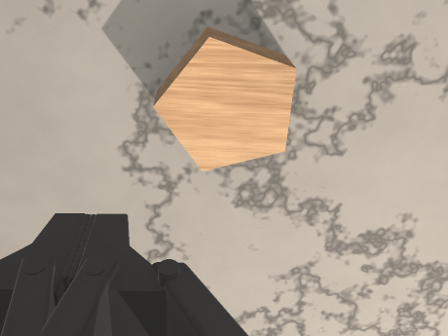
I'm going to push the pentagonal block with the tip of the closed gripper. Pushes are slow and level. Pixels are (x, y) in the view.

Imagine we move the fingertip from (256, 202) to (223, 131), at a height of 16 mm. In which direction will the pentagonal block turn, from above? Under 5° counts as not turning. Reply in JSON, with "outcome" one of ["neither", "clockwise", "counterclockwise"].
{"outcome": "clockwise"}
